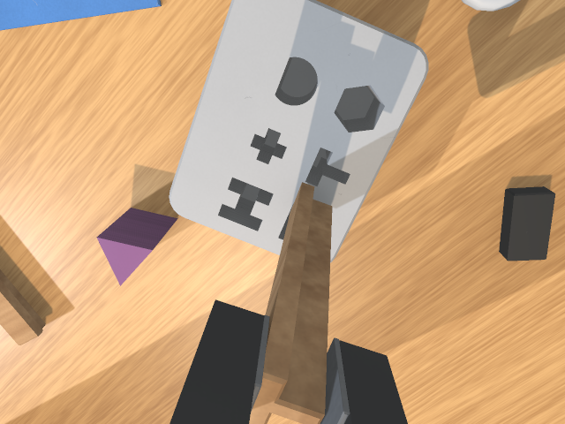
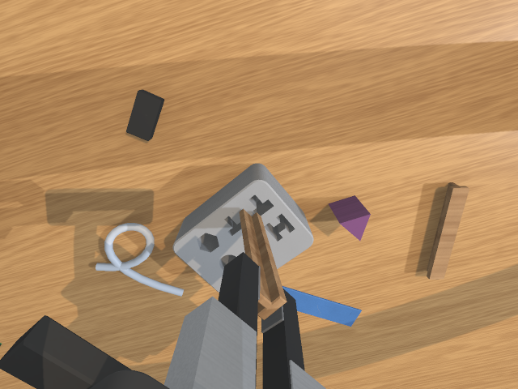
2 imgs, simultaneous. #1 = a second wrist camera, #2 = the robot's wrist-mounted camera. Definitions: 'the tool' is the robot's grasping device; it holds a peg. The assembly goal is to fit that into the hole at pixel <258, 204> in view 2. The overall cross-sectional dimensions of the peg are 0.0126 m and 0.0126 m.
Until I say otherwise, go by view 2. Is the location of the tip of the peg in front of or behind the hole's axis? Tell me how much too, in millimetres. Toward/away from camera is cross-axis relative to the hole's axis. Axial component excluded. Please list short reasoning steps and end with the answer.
View 2: tip at [247, 216], hole at [258, 204]
View 1: tip at [313, 203], hole at [304, 228]
Let g be the gap along the axis, d the offset away from view 2's camera, and s the offset to the right in view 2
s ≈ -7.6 mm
In view 2 it looks 6.9 mm out along the axis: 0.42 g + 0.91 d + 0.04 s = 6.9
In view 1 it looks -8.7 mm out along the axis: 0.39 g - 0.78 d + 0.49 s = -8.7
Solving: g = 1.6 mm, d = 7.2 mm
Final answer: 7.2 mm behind

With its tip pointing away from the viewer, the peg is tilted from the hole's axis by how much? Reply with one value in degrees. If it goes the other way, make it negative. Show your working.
Tip at [247, 216]
50 mm back along its center line: [255, 256]
If it were straight, that would be at [247, 261]
The difference has a component of 3.5 px toward the viewer
At about 1.65 px/mm, that's 3.5 / 1.65 = 2.1 mm
Its tail end leans asin(2.1 / 50) = 2° that way, so its tip points away from the viewer
Final answer: +2

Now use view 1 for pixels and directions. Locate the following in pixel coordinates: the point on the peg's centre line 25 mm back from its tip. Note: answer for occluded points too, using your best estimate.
[308, 238]

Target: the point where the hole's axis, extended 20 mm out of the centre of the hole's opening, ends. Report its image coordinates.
[303, 253]

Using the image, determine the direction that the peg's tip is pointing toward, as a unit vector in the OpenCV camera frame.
[0.12, -0.41, 0.90]

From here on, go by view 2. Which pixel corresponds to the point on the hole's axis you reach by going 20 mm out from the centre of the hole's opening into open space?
[259, 218]

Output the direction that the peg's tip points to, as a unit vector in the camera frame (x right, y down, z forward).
[-0.12, -0.35, 0.93]

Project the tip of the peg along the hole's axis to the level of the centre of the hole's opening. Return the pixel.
[247, 215]

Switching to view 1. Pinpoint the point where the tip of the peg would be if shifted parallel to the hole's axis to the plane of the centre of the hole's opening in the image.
[313, 202]
